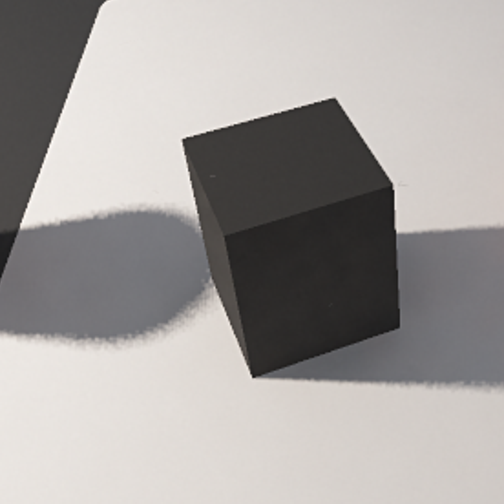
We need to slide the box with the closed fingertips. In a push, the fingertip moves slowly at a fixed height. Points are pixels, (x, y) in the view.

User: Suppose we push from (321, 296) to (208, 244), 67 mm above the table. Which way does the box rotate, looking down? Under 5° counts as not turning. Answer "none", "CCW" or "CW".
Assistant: CW
